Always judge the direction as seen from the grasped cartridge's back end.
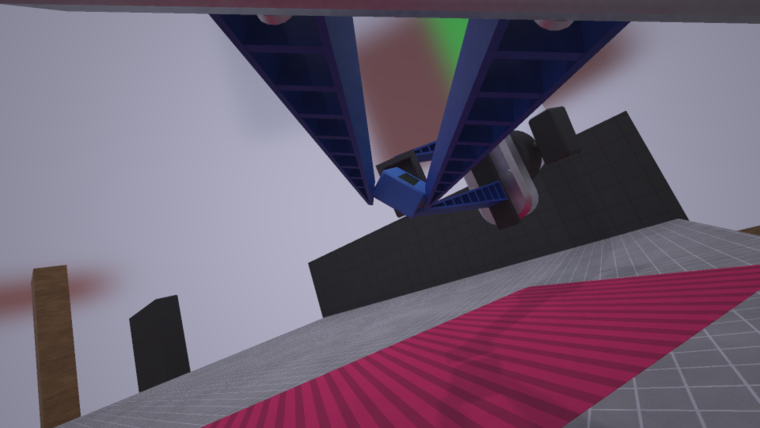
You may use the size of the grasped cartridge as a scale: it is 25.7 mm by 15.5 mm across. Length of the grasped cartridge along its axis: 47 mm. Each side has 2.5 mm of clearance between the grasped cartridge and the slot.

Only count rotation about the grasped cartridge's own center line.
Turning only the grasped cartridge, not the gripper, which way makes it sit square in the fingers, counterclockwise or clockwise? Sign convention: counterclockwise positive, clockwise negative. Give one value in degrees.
25.2

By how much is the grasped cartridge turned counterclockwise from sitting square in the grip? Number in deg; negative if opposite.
-25.2
